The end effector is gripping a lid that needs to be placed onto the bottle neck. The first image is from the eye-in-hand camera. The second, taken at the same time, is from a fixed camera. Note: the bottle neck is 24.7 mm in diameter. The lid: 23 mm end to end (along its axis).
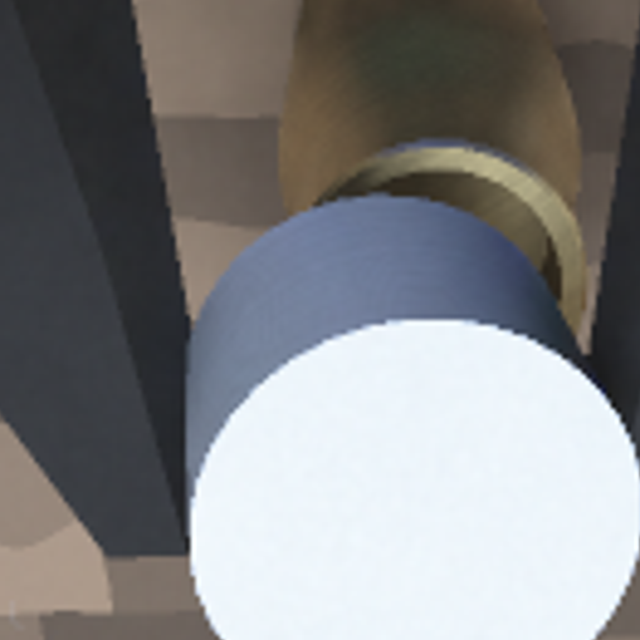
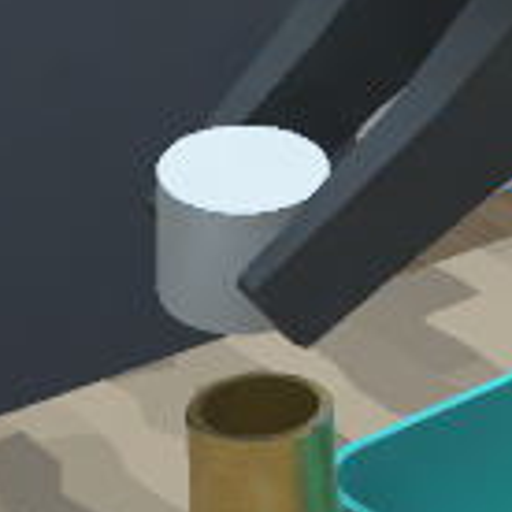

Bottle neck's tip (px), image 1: [438, 290]
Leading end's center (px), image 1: [377, 382]
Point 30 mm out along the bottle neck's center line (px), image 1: [450, 451]
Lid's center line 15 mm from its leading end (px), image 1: [402, 475]
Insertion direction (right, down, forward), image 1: [0.01, -0.49, 0.87]
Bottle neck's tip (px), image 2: [259, 406]
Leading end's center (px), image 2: [242, 289]
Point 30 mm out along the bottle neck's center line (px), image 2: [251, 242]
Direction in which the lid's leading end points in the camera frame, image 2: [-0.04, 0.93, 0.37]
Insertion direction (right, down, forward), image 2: [0.02, 0.96, 0.28]
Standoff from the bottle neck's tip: 19.3 mm
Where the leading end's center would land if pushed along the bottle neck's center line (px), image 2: [248, 393]
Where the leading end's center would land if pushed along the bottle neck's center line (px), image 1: [378, 287]
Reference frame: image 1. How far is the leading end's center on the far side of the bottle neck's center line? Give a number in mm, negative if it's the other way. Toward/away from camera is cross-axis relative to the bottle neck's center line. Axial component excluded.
-0.5
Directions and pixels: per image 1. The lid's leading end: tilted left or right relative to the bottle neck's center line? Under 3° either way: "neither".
Left
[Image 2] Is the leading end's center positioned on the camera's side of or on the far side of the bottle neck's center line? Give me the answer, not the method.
Far side
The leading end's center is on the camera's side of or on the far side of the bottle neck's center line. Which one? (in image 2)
Far side
